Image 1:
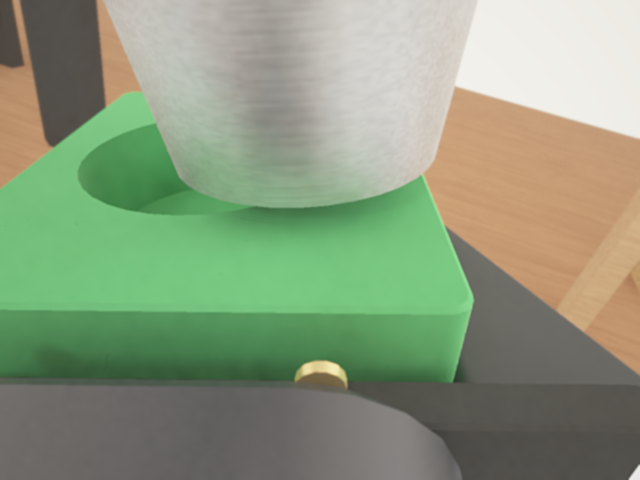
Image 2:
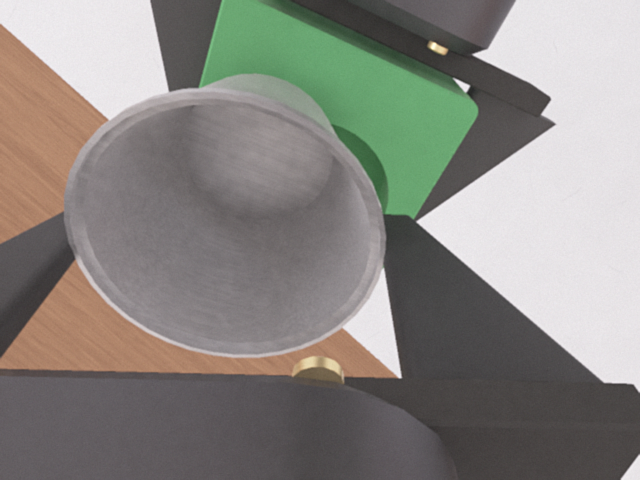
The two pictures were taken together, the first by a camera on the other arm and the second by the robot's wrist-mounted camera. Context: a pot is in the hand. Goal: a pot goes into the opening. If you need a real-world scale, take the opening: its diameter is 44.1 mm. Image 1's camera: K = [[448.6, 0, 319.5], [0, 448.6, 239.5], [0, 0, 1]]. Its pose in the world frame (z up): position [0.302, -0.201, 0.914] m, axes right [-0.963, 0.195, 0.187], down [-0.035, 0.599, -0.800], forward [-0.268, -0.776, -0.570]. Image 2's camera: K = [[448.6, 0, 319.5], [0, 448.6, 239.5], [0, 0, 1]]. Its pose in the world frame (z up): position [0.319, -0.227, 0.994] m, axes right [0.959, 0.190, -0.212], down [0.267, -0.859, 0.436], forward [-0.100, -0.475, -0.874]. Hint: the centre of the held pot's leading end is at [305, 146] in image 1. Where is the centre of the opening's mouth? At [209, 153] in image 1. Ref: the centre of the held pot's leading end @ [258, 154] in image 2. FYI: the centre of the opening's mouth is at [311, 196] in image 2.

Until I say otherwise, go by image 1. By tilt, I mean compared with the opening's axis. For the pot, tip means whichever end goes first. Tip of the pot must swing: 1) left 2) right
1
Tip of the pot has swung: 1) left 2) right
2
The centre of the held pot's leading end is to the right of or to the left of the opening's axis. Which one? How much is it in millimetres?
16.3 mm right
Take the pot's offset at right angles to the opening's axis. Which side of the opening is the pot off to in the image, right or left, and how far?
Right, 16.3 mm
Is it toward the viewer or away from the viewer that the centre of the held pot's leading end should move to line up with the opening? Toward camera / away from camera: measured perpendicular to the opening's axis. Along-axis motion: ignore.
away
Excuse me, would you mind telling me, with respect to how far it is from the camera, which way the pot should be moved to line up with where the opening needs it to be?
Farther from the camera
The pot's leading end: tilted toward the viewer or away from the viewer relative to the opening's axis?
toward
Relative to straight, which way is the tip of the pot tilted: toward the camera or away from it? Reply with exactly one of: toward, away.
toward
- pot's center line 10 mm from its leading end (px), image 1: [301, 83]
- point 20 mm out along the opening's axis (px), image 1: [192, 34]
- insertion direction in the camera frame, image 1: [0.00, 0.83, 0.56]
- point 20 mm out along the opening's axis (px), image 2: [305, 232]
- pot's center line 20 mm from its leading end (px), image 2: [247, 190]
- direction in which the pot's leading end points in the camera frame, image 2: [0.02, -0.56, 0.83]
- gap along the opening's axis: 4.8 mm
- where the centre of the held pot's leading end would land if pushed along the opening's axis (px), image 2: [261, 147]
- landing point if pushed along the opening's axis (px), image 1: [305, 173]
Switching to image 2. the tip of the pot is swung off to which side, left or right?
left
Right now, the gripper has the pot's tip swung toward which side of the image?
Left
